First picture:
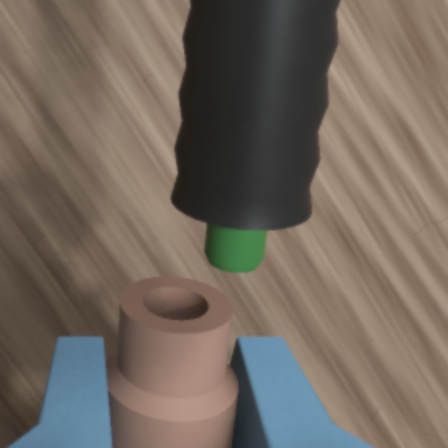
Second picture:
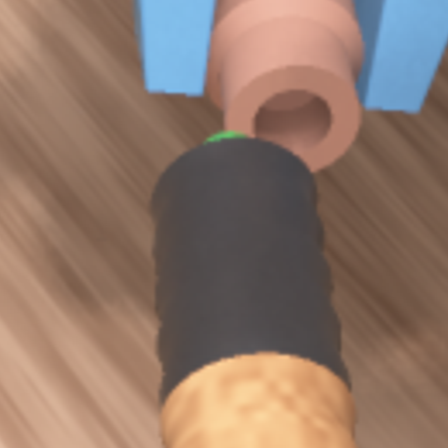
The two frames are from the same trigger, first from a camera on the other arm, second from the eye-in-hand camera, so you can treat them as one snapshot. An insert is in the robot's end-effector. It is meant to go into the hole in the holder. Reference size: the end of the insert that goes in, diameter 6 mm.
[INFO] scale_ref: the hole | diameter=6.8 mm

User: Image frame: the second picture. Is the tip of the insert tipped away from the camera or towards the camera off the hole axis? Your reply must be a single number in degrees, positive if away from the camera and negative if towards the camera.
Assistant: 0
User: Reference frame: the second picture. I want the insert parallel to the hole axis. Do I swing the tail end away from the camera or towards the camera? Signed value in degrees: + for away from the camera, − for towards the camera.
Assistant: 0
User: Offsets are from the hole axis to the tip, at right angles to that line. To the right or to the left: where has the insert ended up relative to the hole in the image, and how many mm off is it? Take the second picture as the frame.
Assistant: To the left, 6 mm
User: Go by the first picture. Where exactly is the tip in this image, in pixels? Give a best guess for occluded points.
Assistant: [232, 261]
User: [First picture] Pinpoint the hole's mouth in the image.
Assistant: [175, 302]
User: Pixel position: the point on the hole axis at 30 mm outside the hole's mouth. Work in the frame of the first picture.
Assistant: [198, 7]
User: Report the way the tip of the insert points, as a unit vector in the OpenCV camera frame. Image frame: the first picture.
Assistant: [0.00, 0.93, 0.36]
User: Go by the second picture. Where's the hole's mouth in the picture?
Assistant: [292, 122]
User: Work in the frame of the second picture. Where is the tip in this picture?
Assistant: [228, 156]
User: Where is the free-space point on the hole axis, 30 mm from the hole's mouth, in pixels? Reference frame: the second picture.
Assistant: [333, 368]
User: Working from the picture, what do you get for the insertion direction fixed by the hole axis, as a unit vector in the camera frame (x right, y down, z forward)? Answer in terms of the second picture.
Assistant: [0.01, -0.73, 0.68]
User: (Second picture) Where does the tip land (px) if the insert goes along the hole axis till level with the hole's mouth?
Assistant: [225, 124]
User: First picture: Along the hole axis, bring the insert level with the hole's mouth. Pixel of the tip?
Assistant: [228, 299]
